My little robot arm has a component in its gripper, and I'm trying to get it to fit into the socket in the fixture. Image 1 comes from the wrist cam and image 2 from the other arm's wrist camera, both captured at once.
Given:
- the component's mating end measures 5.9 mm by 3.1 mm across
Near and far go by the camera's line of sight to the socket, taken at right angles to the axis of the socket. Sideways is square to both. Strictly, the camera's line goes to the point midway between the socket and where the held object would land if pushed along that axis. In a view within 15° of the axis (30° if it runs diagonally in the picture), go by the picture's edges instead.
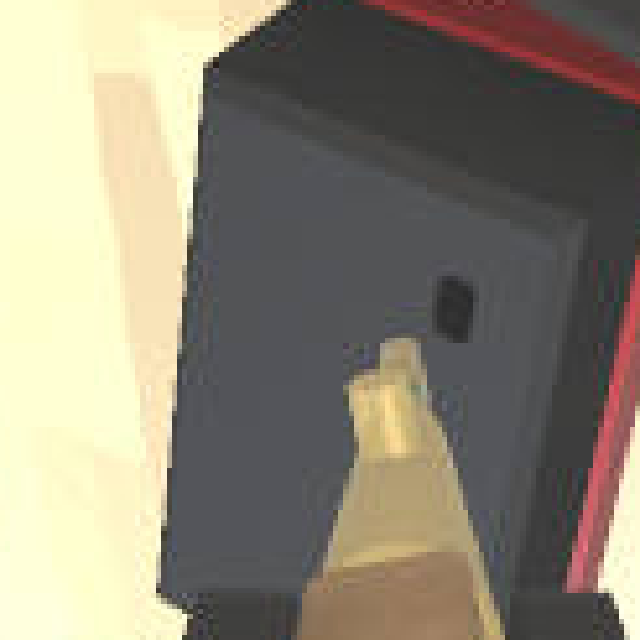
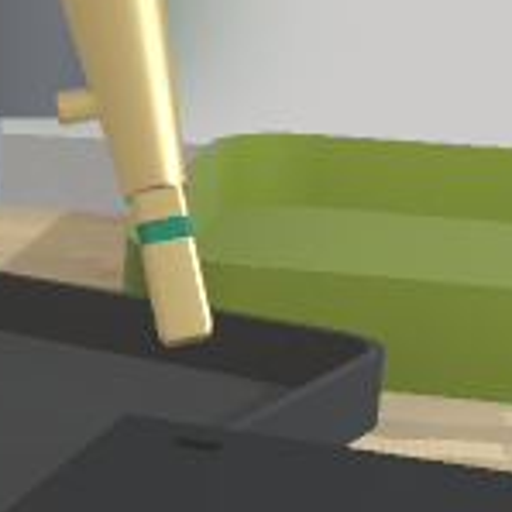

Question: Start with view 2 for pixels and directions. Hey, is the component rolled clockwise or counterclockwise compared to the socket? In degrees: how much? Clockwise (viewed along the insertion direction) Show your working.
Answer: Across its tip, its midline runs from (165, 344) to (209, 336)
Matched to the socket, that would run from (167, 346) to (208, 333)
So it's rolled about 24° counterclockwise
Answer: 24° counterclockwise
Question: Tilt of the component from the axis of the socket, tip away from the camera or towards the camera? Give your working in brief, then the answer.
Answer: If it were straight, the component would be seen about 76° from end-on
It's seen about 105° from end-on
Its tail end leans 105 - 76 = 29° away from the camera, so its tip points towards the camera
Answer: towards
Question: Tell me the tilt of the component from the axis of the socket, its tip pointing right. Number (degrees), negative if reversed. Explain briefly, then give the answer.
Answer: Tip at (187, 340)
30 mm back along its center line: (132, 84)
If it were straight, that would be at (209, 56)
The difference has a component of 77.6 px left
At about 9.38 px/mm, that's 77.6 / 9.38 = 8.3 mm
Its tail end leans asin(8.3 / 30) = 16° that way, so its tip points right
Answer: 16
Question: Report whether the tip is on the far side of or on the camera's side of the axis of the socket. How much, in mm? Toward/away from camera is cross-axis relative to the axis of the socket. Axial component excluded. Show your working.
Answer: View 2: tip at (187, 340), socket at (193, 444)
View 1: tip at (404, 373), socket at (453, 309)
Let g be the gap along the axis, d the offset away from view 2's camera, and s the offset to the right in view 2
s ≈ -1.5 mm
In view 2 it looks 11.2 mm out along the axis: 0.95 g + 0.3 d = 11.2
In view 1 it looks 0.2 mm across the axis (right is positive): 0.78 d + 0.63 s = 0.2
Solving: g = 11.3 mm, d = 1.5 mm
Answer: 1.5 mm to the far side
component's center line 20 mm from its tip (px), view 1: (404, 469)
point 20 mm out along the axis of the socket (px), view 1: (333, 454)
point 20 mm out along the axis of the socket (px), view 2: (207, 264)
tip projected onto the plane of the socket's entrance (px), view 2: (180, 439)
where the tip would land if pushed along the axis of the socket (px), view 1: (468, 296)
